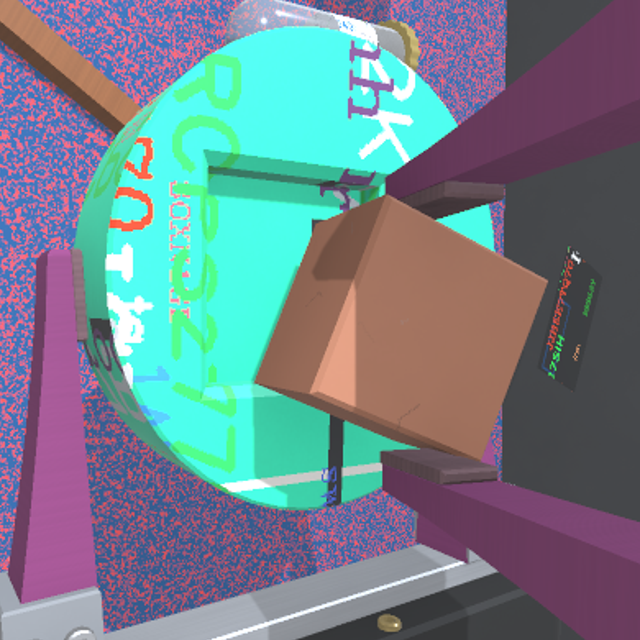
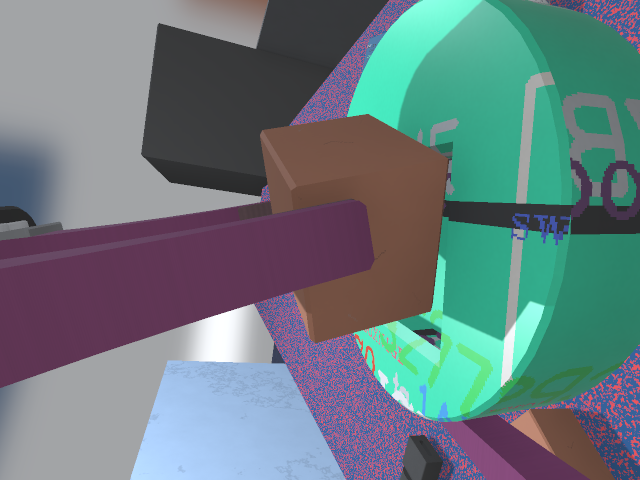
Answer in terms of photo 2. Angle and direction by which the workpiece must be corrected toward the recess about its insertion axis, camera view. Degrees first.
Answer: 22.8° counterclockwise

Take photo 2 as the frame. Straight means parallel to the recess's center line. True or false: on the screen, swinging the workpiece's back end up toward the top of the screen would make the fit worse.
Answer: False

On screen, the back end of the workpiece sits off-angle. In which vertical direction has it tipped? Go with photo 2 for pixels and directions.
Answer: Down

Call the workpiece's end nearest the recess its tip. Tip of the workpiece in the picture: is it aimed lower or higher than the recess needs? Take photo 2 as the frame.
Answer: higher

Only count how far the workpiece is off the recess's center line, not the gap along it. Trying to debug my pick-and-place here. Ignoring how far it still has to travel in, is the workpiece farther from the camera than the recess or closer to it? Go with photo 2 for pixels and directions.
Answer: Closer

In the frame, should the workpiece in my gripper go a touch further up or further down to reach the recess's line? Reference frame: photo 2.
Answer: down

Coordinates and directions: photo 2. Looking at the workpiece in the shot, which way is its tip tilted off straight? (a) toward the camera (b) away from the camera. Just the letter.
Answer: a

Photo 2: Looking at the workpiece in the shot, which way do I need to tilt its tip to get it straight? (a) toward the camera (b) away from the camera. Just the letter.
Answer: b

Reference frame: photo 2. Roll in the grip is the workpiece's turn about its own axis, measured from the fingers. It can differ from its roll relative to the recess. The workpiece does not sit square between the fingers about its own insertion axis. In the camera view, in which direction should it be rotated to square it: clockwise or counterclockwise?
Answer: Counterclockwise

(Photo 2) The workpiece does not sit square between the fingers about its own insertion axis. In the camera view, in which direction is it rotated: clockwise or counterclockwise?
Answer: Clockwise
